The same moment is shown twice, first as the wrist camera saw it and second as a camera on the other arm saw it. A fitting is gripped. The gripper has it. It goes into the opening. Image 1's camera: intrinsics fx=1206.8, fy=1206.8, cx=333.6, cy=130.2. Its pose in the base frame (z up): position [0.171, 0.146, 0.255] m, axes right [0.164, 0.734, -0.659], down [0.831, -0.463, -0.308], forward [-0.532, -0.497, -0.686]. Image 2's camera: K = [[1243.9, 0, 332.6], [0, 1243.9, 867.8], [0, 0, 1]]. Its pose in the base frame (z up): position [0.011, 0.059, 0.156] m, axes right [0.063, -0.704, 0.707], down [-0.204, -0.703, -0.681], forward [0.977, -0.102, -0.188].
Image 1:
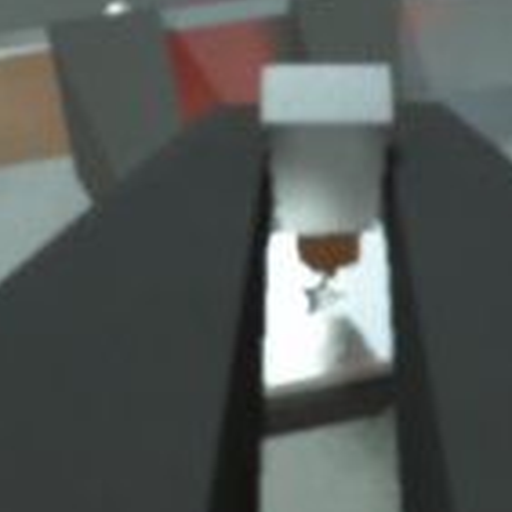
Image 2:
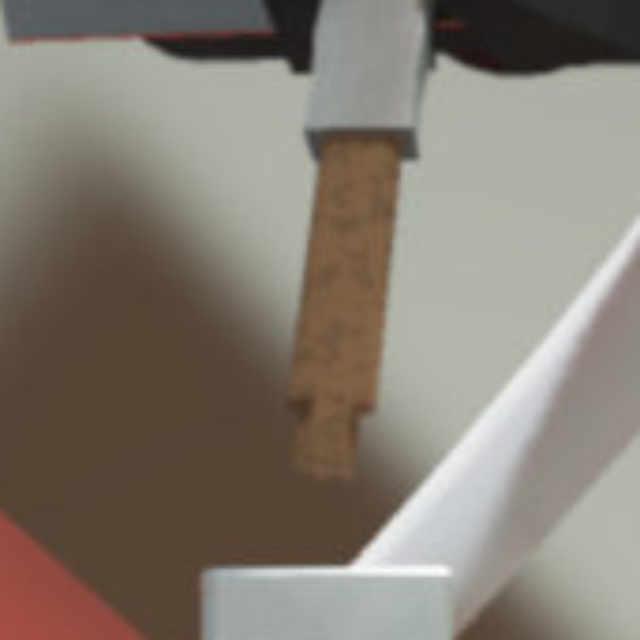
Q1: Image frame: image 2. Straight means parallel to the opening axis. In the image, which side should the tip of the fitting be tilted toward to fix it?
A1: Right

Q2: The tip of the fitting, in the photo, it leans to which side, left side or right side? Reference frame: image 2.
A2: left

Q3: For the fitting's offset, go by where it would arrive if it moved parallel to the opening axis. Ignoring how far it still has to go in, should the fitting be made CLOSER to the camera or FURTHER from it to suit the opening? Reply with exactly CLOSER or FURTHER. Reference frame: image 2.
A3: FURTHER

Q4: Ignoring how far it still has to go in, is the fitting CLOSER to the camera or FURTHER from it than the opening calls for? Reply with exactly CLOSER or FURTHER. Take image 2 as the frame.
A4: CLOSER

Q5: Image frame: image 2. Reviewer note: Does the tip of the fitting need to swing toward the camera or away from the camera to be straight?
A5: The tip needs to swing 7° away from the camera.

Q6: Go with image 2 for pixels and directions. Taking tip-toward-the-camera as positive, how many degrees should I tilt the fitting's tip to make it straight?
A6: -7 degrees

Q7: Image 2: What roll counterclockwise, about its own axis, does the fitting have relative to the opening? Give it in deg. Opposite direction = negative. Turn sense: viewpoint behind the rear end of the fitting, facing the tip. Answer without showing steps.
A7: -12

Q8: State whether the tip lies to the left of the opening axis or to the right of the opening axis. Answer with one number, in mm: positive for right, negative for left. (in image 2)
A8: -0.2

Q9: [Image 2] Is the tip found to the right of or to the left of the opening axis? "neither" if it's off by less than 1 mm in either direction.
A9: neither

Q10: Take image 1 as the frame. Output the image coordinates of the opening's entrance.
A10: (322, 298)

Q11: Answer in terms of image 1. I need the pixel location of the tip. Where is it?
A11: (328, 262)

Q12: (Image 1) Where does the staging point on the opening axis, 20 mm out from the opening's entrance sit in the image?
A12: (338, 242)

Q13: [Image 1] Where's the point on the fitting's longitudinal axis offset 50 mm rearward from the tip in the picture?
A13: (327, 140)

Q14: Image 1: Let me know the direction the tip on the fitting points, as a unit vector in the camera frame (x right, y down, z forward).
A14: [0.00, 0.28, 0.96]

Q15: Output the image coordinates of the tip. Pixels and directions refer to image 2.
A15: (323, 468)

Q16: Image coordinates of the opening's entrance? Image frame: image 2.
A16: (327, 589)

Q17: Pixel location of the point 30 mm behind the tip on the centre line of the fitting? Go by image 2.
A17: (366, 101)

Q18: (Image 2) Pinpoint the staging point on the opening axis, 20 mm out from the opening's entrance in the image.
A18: (325, 331)

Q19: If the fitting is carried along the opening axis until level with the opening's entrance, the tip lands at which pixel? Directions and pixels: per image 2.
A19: (324, 586)

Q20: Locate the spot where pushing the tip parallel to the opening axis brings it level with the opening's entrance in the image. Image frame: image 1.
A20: (321, 286)

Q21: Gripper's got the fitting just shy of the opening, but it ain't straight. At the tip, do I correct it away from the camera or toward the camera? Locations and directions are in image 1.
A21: Toward

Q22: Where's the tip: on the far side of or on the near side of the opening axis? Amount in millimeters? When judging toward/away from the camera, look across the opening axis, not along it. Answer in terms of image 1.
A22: far side, 1.3 mm

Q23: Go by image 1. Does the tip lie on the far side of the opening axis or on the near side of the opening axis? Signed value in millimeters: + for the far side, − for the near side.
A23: +1.3
